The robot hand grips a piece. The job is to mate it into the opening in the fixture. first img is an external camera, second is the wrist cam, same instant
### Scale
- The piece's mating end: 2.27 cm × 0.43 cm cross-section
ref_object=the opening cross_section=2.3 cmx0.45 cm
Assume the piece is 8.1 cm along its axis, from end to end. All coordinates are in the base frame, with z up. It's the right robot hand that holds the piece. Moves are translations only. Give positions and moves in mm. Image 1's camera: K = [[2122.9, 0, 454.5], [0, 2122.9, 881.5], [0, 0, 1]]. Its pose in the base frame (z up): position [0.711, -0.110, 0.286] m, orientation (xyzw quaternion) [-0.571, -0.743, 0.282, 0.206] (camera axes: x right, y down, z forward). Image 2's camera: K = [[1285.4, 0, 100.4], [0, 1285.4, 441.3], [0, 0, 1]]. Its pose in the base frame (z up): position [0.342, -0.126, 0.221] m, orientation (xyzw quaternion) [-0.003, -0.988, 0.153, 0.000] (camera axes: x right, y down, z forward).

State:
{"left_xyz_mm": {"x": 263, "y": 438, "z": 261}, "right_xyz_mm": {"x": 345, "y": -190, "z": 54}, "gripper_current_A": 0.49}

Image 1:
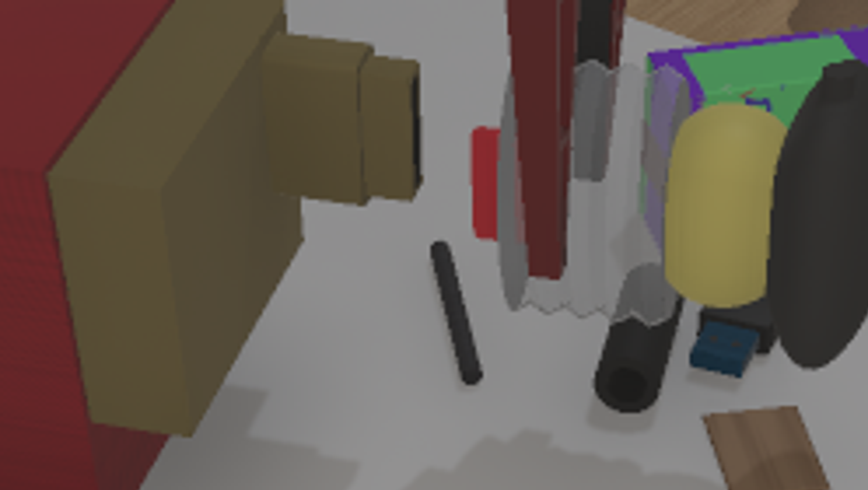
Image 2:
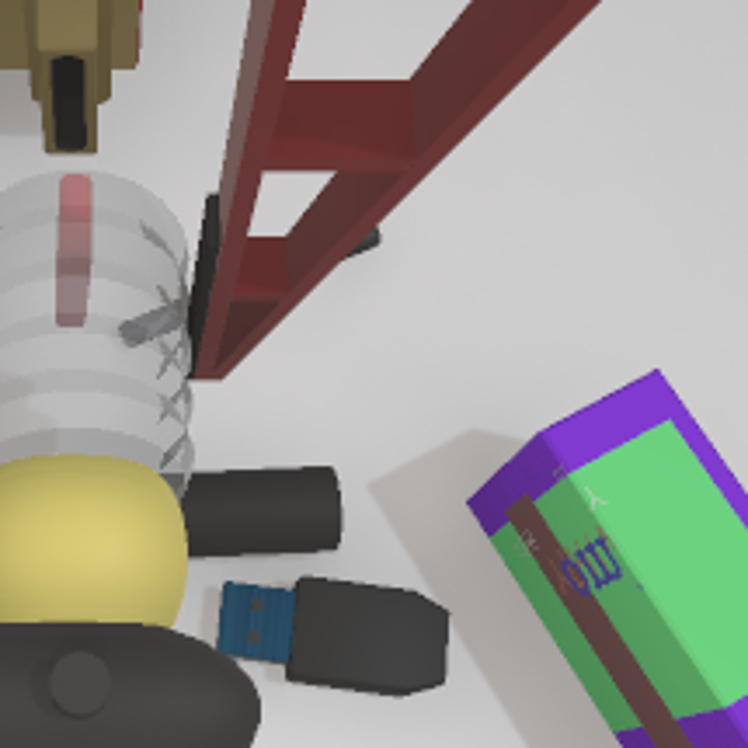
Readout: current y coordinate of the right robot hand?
-190
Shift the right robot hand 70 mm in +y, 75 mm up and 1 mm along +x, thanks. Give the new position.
{"x": 346, "y": -120, "z": 129}
